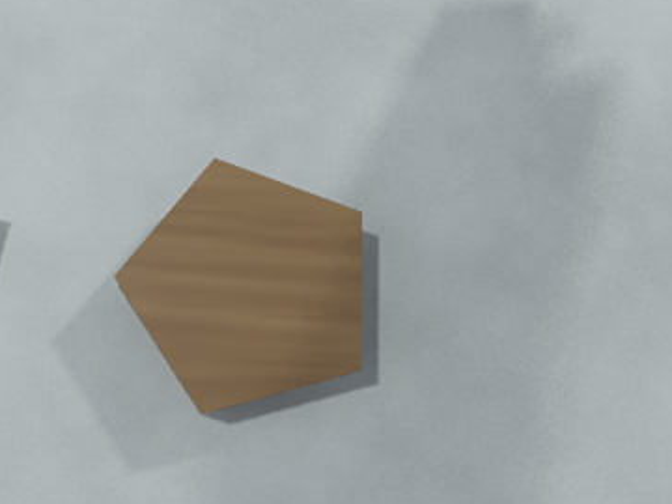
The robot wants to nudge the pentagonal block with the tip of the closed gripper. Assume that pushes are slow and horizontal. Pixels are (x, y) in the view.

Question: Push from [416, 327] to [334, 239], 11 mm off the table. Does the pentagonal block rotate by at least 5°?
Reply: Yes.
